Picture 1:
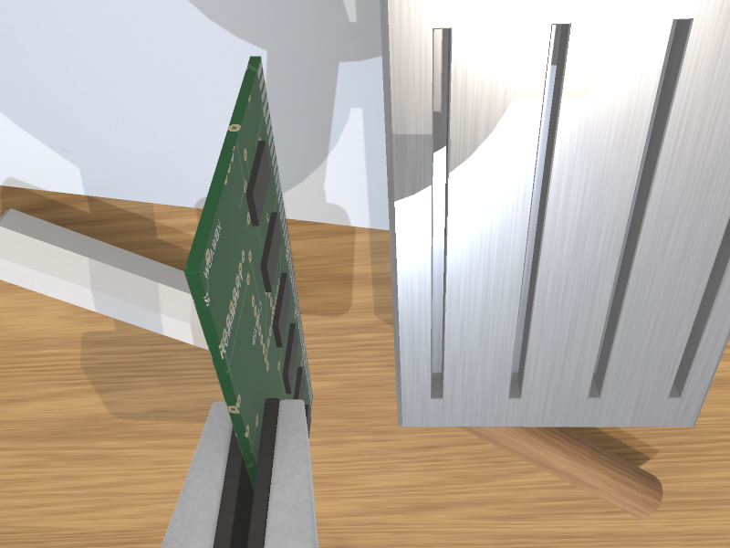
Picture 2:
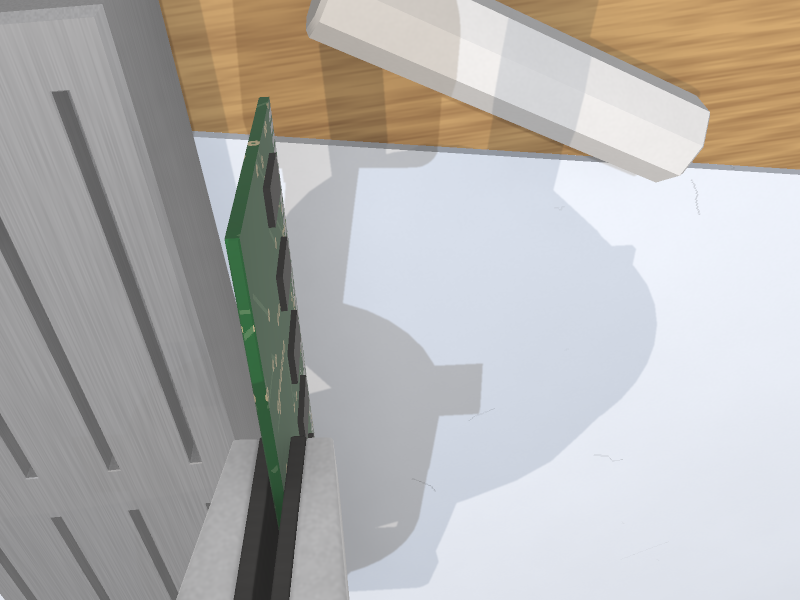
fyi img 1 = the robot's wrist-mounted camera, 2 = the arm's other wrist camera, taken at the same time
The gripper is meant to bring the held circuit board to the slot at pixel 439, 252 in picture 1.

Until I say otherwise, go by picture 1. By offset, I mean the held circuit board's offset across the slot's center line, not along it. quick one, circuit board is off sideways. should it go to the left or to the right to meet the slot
to the right

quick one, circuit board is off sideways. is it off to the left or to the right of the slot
to the left

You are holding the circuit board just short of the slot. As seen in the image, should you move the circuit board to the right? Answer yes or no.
Yes

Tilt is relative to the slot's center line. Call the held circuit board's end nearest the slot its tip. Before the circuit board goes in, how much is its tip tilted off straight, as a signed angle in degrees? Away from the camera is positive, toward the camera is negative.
-6.3°

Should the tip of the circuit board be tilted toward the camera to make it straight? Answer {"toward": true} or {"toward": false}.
{"toward": false}

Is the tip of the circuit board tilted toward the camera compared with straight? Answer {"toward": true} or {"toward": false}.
{"toward": true}

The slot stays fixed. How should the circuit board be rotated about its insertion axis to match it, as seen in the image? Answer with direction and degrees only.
counterclockwise 1.6 degrees

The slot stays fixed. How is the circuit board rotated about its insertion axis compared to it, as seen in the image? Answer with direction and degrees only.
clockwise 1.6 degrees

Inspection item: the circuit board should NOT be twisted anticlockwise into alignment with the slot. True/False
False
